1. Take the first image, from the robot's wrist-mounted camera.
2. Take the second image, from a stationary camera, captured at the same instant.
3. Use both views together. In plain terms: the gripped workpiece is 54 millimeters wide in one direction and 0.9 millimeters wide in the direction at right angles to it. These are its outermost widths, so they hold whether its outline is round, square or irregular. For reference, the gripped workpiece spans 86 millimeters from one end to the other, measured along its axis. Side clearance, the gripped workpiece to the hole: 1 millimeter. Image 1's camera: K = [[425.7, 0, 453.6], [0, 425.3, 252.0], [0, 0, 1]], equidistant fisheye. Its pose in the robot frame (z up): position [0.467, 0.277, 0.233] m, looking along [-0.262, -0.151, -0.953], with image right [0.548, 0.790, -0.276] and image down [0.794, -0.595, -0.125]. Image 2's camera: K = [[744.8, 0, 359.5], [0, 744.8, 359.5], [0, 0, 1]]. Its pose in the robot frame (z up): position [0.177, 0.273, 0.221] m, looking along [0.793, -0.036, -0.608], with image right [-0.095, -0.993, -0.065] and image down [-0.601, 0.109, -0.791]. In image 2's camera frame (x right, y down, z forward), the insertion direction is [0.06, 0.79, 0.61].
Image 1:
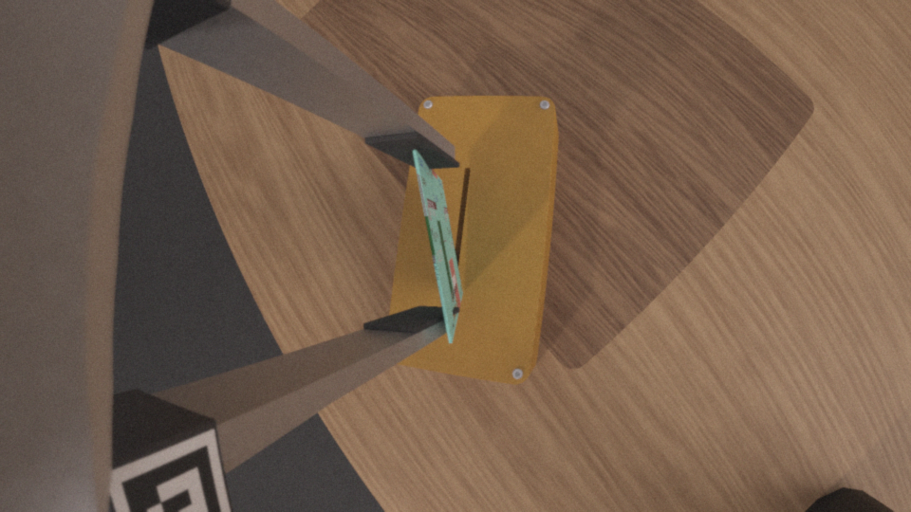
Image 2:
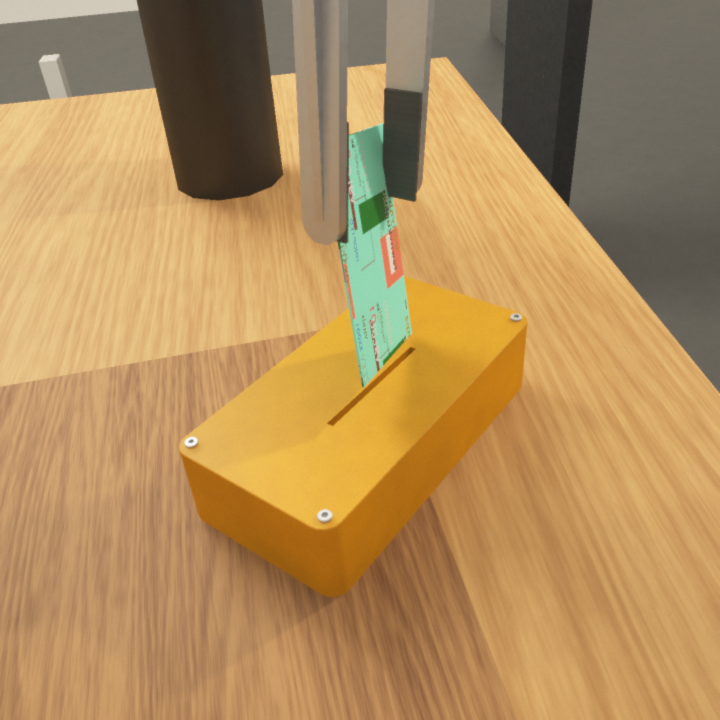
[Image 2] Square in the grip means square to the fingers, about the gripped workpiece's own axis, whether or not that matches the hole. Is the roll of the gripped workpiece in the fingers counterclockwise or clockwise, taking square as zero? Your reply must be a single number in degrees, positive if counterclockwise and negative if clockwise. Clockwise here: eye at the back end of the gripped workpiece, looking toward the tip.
10
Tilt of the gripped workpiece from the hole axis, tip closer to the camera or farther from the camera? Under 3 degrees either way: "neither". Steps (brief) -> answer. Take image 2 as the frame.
If it were straight, the gripped workpiece would be seen about 53° from end-on
It's seen about 69° from end-on
Its back end leans 69 - 53 = 16° farther from the camera, so its tip points closer to the camera
=> closer
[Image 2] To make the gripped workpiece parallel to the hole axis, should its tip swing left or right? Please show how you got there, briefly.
Tip at [389, 358]
50 mm back along its center line: [369, 233]
If it were straight, that would be at [383, 246]
The difference has a component of 12.4 px left
At about 2.78 px/mm, that's 12.4 / 2.78 = 4.5 mm
Its back end leans asin(4.5 / 50) = 5° that way, so its tip points right
=> left
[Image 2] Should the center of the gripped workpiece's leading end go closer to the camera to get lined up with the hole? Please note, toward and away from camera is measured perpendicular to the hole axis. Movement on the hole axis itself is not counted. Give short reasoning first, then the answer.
Image 2: tip at [389, 358], hole at [373, 384]
Image 1: tip at [451, 237], hole at [461, 222]
Let g be the gap along the axis, d the offset away from image 2's camera, and s the offset to the right in image 2
s ≈ 6.5 mm
In image 2 it looks 9.5 mm out along the axis: 0.77 g + 0.63 d - 0.01 s = 9.5
In image 1 it looks -0.5 mm out along the axis: 0.32 g - 0.88 d + 0.35 s = -0.5
Solving: g = 7.6 mm, d = 5.9 mm
=> yes
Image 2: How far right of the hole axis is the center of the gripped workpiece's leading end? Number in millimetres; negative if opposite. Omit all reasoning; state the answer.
6.5
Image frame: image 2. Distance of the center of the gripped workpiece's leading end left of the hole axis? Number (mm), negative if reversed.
-6.5
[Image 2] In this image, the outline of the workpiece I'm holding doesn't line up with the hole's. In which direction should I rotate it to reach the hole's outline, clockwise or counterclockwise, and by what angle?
Clockwise, 16°.
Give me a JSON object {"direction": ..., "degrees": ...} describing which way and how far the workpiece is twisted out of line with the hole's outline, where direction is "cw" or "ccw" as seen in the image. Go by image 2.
{"direction": "ccw", "degrees": 16}
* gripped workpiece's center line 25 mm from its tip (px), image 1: [447, 239]
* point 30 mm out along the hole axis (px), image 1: [442, 208]
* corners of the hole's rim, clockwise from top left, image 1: [465, 167], [470, 167], [456, 279], [451, 278]
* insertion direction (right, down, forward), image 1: [0.28, 0.12, 0.95]
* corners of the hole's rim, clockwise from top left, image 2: [326, 423], [410, 346], [416, 348], [332, 426]
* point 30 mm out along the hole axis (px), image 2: [369, 321]
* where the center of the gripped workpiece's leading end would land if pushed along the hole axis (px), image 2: [389, 373]
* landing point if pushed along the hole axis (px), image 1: [455, 239]
